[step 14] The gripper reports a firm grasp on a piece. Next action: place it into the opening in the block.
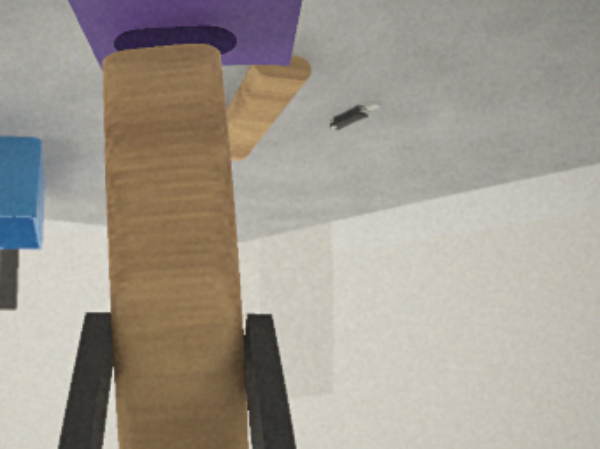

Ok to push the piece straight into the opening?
No. Swing the piece's rear end 4° left, pivoting on its tip. Shift the piece 0.0036 m right and 0.0005 m towards the camera. Then push it straight in.
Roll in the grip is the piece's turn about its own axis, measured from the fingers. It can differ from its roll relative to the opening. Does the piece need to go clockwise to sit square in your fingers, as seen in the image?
Yes
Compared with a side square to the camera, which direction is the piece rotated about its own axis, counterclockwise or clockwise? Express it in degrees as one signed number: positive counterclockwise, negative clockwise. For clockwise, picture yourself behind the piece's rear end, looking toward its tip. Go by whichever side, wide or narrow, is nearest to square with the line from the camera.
4
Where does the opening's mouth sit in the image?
[175, 42]
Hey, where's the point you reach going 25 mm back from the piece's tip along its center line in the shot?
[166, 149]
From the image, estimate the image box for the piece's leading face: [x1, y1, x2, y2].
[102, 43, 219, 75]
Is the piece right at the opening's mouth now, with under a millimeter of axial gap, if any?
no
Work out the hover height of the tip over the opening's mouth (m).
0.0050 m
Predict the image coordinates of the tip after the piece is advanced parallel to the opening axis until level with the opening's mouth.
[161, 43]
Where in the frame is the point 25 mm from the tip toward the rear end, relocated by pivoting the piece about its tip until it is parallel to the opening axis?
[160, 148]
